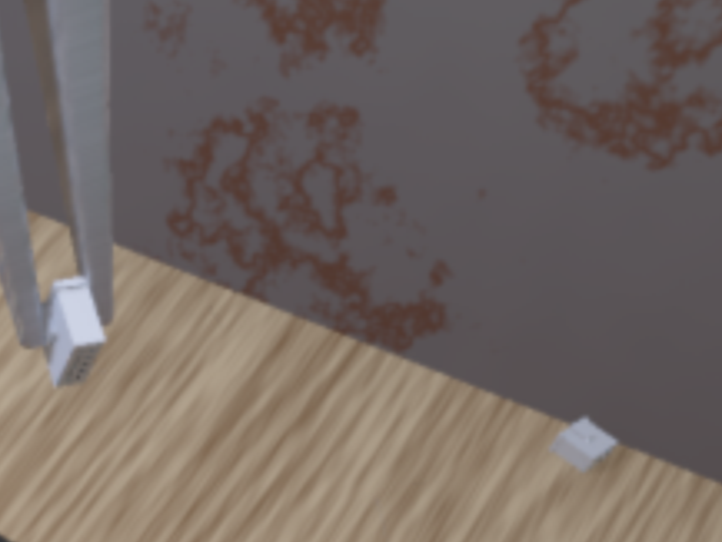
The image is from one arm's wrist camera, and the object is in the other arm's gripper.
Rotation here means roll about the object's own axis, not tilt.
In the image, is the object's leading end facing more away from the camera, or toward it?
toward

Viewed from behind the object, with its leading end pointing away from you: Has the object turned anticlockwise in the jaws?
yes
